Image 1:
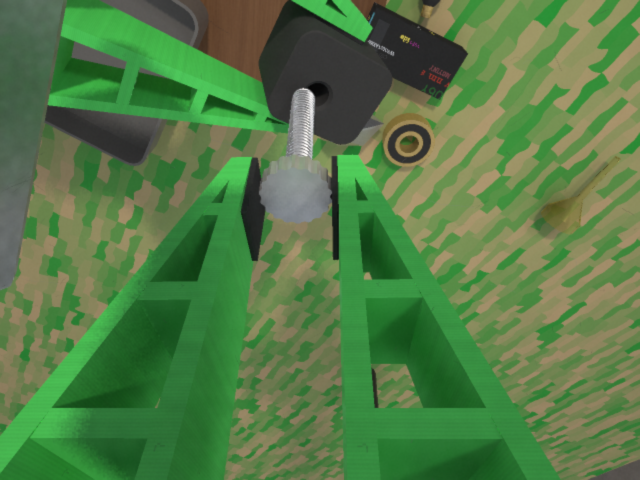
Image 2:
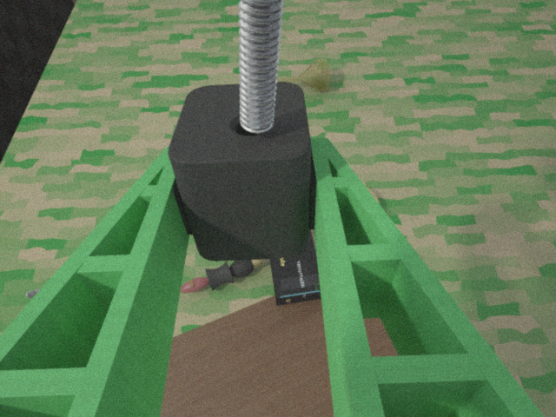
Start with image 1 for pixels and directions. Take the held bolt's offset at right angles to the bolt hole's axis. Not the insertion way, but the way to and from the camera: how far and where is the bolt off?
2 mm too close to the camera
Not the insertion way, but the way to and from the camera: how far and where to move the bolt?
2 mm farther from the camera
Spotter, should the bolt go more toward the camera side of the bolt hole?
No
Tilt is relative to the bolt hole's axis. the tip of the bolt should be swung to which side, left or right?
left
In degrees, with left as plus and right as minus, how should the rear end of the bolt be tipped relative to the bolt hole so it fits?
-11°
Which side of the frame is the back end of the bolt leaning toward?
Left
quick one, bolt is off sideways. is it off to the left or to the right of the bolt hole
to the left
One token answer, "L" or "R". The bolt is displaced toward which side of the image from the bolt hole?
L
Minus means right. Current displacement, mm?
4 mm
